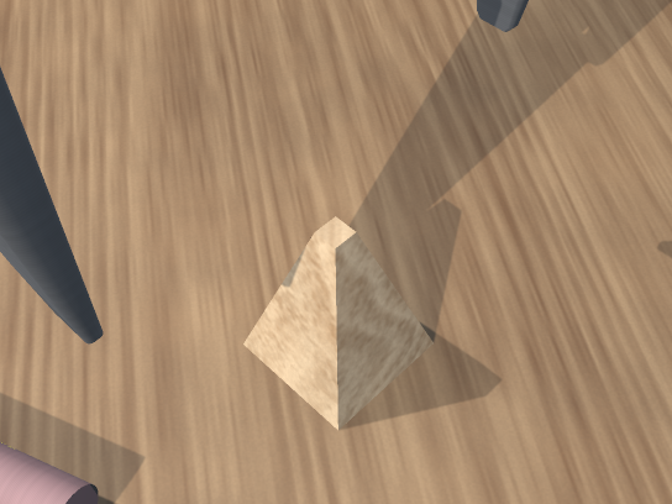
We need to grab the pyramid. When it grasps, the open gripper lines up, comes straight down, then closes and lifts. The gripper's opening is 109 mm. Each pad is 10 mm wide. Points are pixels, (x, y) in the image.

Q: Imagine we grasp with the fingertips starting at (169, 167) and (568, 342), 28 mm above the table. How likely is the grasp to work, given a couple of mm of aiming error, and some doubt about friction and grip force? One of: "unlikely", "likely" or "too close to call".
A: too close to call
